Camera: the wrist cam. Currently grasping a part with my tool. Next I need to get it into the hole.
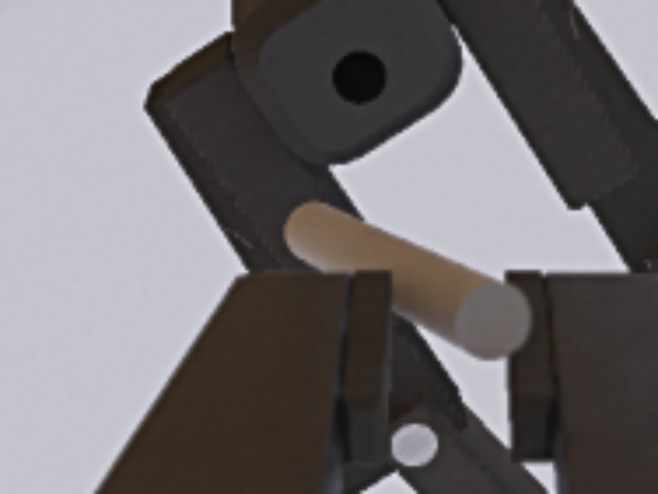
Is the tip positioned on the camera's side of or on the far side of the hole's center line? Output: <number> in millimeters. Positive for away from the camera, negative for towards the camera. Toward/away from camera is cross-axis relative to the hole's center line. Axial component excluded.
3.1
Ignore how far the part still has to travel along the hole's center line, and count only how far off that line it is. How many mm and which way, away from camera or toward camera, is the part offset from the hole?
3.1 mm away from the camera.
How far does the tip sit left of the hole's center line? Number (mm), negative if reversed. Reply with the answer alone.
6.4
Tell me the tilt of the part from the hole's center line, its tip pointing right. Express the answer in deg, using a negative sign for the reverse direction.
-15.3
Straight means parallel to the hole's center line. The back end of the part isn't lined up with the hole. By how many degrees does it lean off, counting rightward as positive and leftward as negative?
+15.3°
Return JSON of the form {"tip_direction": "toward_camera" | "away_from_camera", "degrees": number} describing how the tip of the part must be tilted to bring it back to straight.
{"tip_direction": "toward_camera", "degrees": 9.6}
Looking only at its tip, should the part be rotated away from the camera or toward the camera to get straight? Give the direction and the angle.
Toward the camera, 9.6°
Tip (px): x=313, y=231
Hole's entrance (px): x=359, y=77
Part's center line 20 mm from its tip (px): x=404, y=276
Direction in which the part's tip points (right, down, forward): [-0.36, -0.20, 0.91]
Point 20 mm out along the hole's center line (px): x=383, y=151
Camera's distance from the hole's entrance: 14.1 cm
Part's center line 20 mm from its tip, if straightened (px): x=333, y=348
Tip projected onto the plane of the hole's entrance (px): x=296, y=128
